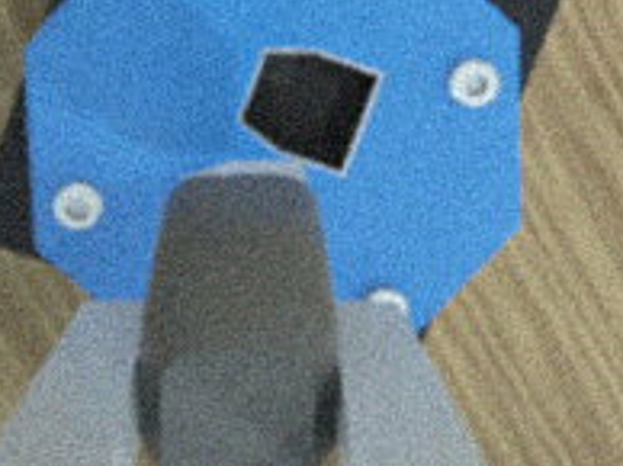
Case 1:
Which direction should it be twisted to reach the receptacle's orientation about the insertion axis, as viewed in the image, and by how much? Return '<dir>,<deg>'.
clockwise,20
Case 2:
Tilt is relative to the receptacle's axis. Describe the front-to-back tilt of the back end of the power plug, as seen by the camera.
Leaning away from the camera
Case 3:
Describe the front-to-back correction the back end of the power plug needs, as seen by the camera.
Leaning toward the camera
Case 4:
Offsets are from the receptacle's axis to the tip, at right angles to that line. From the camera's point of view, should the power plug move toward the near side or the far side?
Toward the near side.
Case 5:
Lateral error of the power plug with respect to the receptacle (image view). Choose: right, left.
Left
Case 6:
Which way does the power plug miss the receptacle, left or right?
left
